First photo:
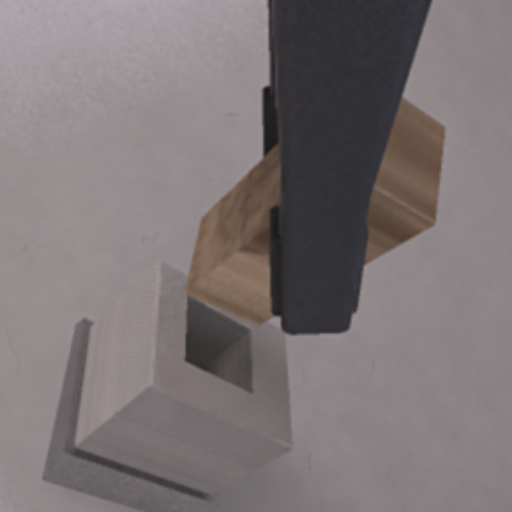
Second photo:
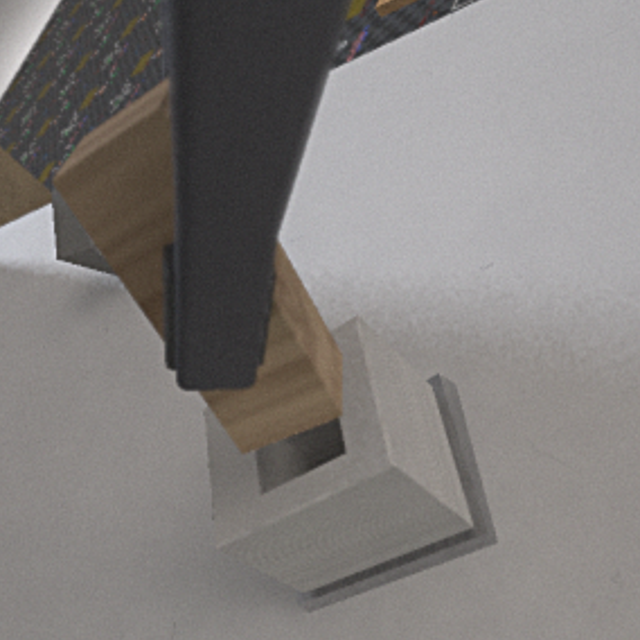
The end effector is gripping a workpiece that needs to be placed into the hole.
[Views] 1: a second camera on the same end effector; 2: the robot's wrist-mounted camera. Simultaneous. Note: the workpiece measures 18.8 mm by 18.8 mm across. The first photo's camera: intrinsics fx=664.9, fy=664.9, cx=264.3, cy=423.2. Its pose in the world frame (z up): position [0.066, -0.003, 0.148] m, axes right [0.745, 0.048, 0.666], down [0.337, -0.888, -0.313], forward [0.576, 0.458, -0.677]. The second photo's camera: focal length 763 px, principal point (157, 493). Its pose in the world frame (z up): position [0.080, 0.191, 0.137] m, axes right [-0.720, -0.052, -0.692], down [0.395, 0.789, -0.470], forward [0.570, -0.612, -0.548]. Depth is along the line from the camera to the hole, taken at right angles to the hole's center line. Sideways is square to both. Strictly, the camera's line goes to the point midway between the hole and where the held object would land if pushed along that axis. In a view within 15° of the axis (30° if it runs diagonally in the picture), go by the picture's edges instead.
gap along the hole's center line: 14.8 mm
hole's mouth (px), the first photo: (220, 344)
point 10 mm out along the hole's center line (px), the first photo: (247, 323)
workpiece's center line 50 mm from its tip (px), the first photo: (378, 160)
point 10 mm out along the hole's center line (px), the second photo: (265, 411)
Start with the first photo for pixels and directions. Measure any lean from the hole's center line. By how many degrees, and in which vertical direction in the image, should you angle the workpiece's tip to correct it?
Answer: 3° down
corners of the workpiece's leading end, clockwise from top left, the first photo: (200, 218), (271, 253), (258, 326), (183, 294)
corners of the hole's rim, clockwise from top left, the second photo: (250, 416), (329, 371), (346, 453), (260, 495)
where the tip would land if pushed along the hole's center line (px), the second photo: (339, 439)
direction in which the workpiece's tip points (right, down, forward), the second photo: [0.55, 0.68, 0.49]
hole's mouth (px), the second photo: (295, 433)
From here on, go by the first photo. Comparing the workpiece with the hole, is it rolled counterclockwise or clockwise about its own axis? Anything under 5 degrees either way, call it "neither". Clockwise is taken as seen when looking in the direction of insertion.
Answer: neither
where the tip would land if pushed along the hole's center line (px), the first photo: (190, 308)
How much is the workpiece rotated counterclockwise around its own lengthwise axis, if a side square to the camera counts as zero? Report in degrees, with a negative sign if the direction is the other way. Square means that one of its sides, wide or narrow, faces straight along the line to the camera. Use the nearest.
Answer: 35
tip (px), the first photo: (229, 273)
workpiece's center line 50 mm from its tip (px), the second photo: (136, 152)
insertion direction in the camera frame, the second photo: [0.69, 0.37, 0.62]
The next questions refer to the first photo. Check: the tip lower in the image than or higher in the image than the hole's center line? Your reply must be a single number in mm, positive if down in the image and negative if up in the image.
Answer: -11.1
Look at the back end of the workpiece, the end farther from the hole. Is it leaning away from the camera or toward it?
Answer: Toward it
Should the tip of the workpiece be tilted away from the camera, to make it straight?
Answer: No
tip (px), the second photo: (293, 404)
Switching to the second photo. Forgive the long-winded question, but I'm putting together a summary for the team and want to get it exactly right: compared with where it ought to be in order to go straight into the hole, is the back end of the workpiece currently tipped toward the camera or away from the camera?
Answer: Away
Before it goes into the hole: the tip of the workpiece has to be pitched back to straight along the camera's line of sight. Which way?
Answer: Away from the lens
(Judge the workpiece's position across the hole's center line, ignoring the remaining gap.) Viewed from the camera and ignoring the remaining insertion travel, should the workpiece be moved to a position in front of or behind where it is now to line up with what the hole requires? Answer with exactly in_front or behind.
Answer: behind
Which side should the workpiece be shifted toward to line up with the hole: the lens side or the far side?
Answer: the far side
